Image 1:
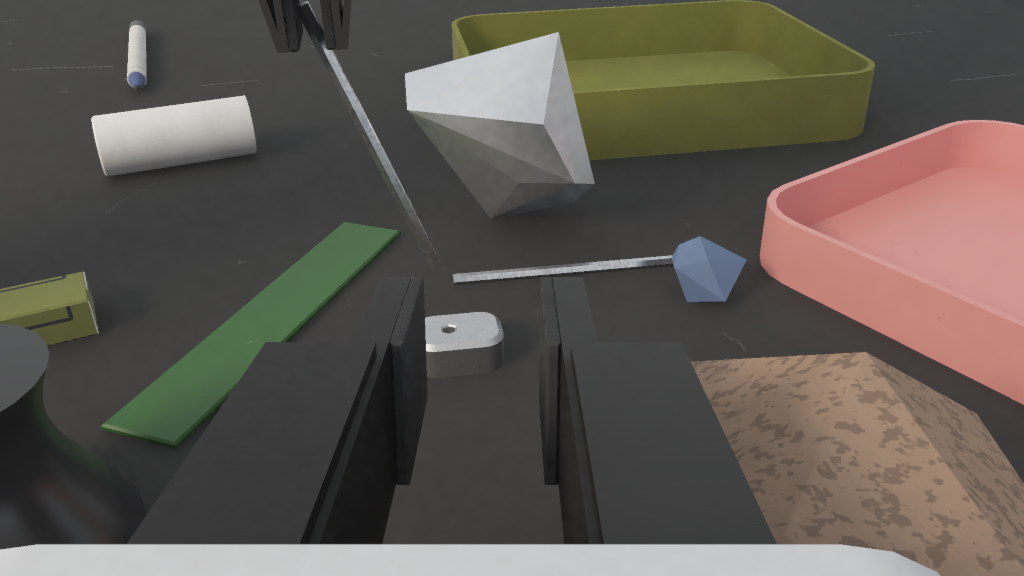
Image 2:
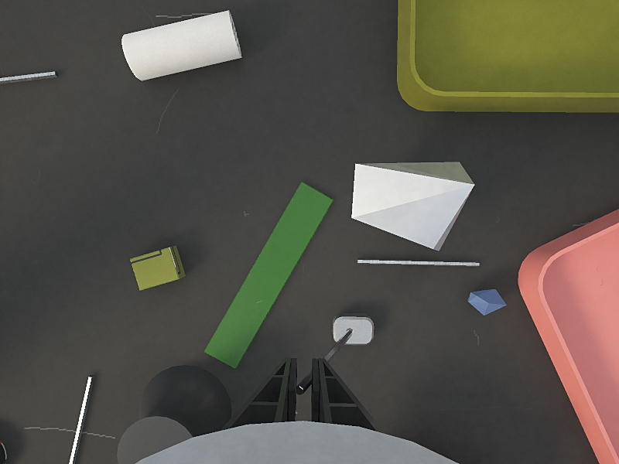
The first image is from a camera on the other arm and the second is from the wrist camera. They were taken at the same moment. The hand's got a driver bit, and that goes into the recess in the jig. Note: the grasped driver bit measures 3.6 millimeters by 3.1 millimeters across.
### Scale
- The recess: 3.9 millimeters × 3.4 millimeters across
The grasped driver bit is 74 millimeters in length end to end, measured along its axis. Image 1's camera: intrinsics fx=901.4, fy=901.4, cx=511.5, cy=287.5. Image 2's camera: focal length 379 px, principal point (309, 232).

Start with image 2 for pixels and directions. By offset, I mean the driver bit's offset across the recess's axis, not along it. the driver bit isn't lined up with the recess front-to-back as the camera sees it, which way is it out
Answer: forward, toward the camera
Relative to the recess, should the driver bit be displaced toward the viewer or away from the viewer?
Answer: Away from the viewer
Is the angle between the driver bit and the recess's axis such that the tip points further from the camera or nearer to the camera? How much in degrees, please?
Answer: further, 8 degrees
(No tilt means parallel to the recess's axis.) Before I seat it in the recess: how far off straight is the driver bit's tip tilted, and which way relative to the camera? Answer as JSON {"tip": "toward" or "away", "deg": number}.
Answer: {"tip": "away", "deg": 8}
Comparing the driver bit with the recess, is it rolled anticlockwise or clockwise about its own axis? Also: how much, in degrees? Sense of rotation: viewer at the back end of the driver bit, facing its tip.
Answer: Can't tell exactly from this view: somewhere between 25 degrees clockwise and 3 degrees anticlockwise. I'd look again from closer, or from another side.
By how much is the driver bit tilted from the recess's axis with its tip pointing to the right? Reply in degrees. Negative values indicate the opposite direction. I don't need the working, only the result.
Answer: 19
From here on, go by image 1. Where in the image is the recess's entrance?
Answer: (449, 328)
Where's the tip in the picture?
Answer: (436, 265)
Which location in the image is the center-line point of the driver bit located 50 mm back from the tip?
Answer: (350, 99)
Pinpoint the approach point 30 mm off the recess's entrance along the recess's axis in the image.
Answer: (442, 229)
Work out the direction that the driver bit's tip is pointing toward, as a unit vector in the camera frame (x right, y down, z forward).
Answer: [0.36, 0.78, 0.51]
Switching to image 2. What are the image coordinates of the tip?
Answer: (349, 333)
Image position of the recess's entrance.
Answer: (349, 331)
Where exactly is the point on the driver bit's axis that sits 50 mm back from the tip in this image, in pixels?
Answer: (320, 366)
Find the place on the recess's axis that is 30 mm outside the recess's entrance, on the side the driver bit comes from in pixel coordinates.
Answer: (356, 349)
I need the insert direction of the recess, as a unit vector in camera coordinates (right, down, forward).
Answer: [0.00, -0.05, 1.00]
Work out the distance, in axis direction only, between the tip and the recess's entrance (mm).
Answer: 17.2 mm
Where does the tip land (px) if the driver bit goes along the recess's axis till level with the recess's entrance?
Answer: (346, 324)
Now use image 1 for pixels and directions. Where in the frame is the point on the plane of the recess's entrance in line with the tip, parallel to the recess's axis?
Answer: (439, 320)
